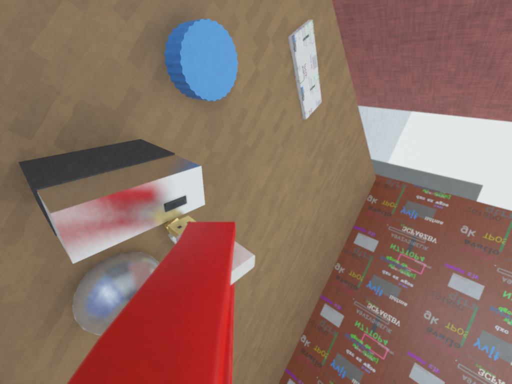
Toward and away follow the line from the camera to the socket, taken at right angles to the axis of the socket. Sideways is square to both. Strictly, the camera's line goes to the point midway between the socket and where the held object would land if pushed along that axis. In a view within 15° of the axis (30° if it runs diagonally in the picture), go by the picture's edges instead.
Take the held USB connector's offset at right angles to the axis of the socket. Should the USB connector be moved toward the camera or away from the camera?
toward the camera
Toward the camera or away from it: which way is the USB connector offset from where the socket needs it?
Away
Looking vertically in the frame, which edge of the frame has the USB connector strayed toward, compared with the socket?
The bottom edge
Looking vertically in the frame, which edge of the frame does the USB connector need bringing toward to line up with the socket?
The top edge
